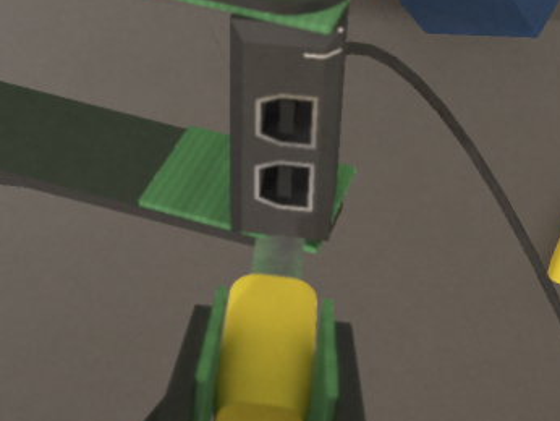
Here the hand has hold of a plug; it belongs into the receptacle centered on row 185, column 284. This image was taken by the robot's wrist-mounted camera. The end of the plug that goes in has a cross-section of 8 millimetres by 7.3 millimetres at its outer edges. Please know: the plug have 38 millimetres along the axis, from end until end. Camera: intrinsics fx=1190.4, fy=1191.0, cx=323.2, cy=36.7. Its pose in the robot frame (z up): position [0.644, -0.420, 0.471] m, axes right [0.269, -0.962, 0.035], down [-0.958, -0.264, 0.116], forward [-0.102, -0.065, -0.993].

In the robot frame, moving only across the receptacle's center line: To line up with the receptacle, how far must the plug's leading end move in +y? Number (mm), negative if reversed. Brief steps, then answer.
Move right ≈ -1.1 mm, along [0.09, -0.99, 0.05]
Move away from the camera ≈ -4.8 mm, along [-0.87, -0.10, -0.48]
y: -1.1 × -0.99 + -4.8 × -0.1 = 1.6 mm
Final answer: 1.6
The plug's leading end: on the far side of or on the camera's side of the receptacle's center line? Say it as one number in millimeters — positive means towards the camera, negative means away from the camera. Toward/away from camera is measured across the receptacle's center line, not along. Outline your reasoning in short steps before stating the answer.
Leading end at [277, 256], receptacle at [284, 185]
Gap along the axis ≈ 10.8 mm
Pushed straight in, it lands at [286, 208]
Its miss has a component of 22.0 px away from the camera
Scale that way ≈ 4.62 px/mm
Offset = 22.0 / 4.62 = 4.8 mm
Final answer: -4.8
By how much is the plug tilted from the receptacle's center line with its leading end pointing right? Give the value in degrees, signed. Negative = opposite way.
-2
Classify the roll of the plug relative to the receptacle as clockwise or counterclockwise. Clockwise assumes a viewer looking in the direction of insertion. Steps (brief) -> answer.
Across its leading end, its midline runs from [254, 253] to [301, 259]
Matched to the receptacle, that would run from [254, 254] to [301, 257]
So it's rolled about 4° clockwise
Final answer: Clockwise
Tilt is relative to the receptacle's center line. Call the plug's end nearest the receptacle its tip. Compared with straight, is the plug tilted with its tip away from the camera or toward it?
It's tilted with its tip away from the camera.
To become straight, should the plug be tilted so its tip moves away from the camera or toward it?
It should be tilted so its tip moves toward the camera.
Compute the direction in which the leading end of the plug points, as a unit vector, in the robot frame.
[0.31, 0.02, -0.95]
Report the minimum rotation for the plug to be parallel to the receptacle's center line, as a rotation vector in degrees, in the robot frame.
[-1, -11, -1]
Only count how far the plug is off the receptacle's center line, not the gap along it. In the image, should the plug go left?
Yes
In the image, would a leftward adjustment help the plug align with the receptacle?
Yes
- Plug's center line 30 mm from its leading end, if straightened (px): [248, 417]
